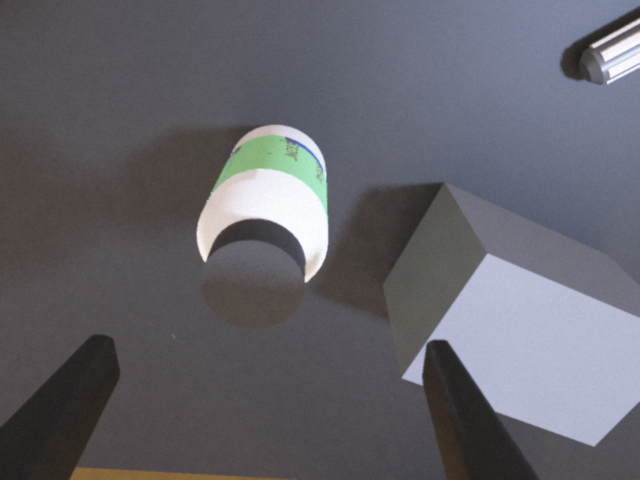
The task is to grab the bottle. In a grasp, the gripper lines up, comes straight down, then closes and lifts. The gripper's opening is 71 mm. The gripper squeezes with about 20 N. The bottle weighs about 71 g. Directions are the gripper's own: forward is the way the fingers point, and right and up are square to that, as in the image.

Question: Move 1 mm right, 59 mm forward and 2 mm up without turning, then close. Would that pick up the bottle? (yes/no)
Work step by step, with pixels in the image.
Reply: Open fingertips: (181, 234) and (395, 238)
Their height above the table: 53 mm
Way in: clear.
The fingers overlap it by 35 mm from their tips.
Width at the pads: 40 mm
Once gripped, the pads press on it head-on.
Weight: about 71 g
Center of mass: (268, 211), 3 mm horizontally from the middle of where it's gripped
The pads can hold that.
Answer: yes

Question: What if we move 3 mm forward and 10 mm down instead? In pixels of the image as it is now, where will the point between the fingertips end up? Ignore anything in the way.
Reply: (273, 379)

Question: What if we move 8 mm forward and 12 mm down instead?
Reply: (274, 371)
